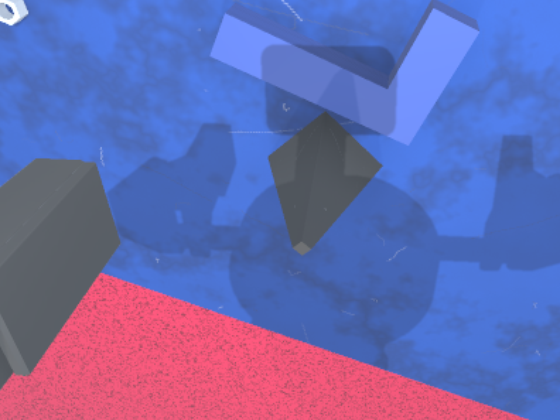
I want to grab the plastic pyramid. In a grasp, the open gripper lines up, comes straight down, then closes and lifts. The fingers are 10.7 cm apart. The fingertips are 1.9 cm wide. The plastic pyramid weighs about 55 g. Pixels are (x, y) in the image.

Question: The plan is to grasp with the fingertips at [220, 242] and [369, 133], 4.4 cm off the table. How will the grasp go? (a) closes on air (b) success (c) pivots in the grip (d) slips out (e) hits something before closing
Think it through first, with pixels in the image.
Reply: Way in: clear.
The fingers overlap it by 1.7 cm from their tips.
Width at the pads: 2.1 cm
Once gripped, the pads press on it about 15° from head-on.
Weight: about 55 g
Center of mass: [319, 182], 0.8 cm horizontally from the middle of where it's gripped
The pads can hold that.
Answer: b
